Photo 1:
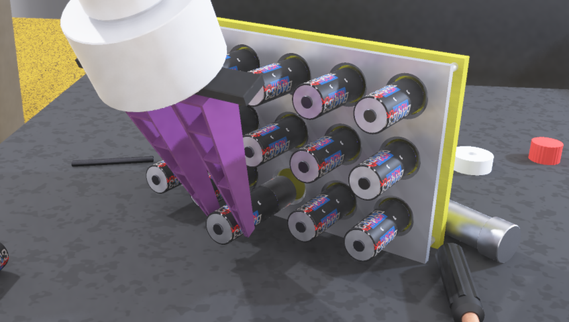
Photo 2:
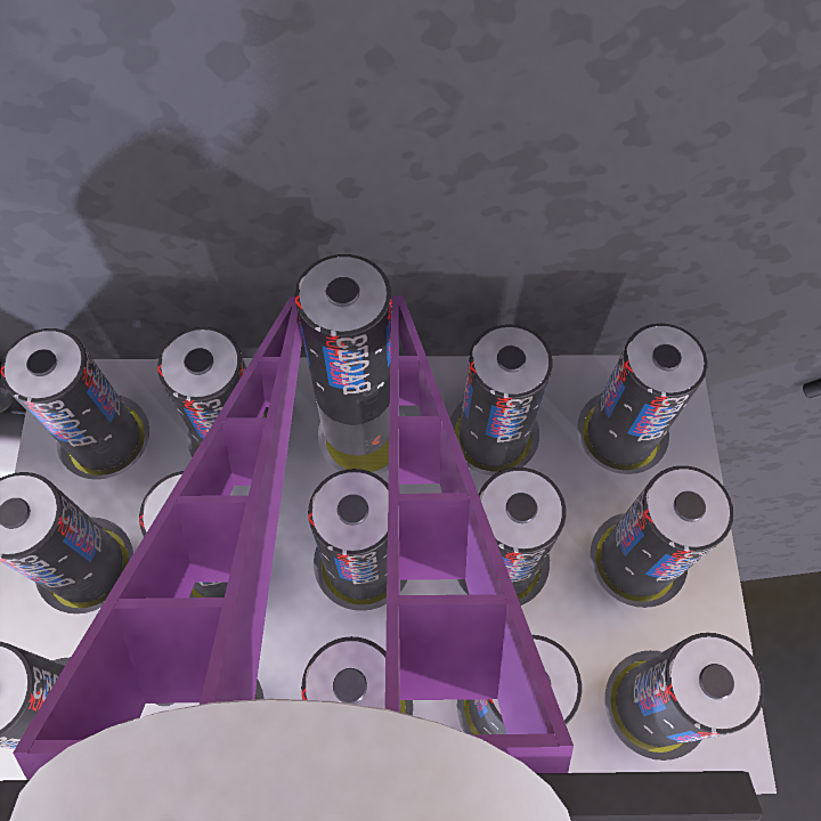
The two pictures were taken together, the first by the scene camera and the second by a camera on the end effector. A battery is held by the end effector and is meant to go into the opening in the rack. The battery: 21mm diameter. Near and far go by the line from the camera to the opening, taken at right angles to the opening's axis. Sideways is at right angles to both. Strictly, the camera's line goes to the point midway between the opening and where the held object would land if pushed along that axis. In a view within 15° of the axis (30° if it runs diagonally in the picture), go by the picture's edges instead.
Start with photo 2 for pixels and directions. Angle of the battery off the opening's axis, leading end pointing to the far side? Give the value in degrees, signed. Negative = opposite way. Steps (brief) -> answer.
Leading end at (357, 422)
50 mm back along its center line: (348, 338)
If it were straight, that would be at (347, 338)
The difference has a component of 0.0 px to the far side
At about 3.66 px/mm, that's 0.0 / 3.66 = 0.0 mm
Its back end leans asin(0.0 / 50) = 0° that way
Answer: 0
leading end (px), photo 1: (283, 190)
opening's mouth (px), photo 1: (288, 185)
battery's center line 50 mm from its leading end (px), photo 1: (239, 216)
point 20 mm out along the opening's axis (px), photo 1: (272, 195)
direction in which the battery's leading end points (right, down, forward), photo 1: [0.54, -0.30, 0.78]
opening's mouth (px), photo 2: (363, 433)
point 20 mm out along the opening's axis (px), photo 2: (360, 405)
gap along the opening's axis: 8.5 mm
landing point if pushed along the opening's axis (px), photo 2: (359, 433)
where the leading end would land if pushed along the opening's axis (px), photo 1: (290, 186)

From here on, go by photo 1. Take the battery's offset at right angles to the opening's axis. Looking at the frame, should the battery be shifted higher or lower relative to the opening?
Higher

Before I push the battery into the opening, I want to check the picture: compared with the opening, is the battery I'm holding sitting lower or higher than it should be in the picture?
lower
